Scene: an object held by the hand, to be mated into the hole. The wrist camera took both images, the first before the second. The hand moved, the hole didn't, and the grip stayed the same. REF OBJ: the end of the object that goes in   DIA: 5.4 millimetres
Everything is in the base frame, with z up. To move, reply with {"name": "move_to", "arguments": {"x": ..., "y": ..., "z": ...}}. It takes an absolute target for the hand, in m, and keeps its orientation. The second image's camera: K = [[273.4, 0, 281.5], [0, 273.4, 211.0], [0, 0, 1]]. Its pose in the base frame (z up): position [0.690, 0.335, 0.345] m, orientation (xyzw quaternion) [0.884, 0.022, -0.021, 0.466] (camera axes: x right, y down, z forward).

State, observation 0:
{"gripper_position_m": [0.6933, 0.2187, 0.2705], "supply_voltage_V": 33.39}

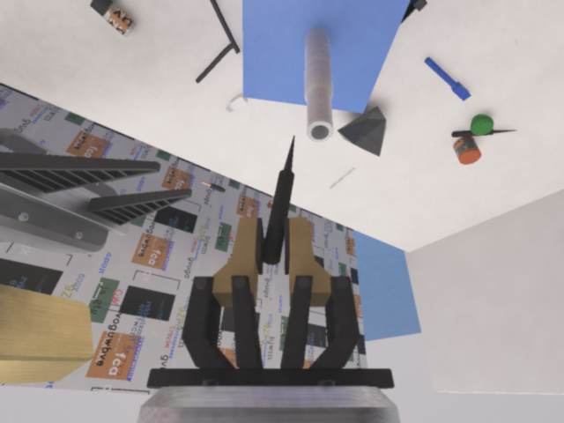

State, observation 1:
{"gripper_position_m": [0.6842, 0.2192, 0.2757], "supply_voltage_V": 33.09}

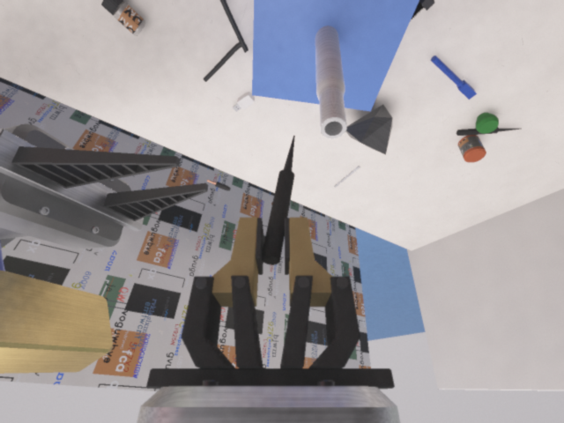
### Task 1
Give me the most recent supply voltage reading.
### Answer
33.09 V
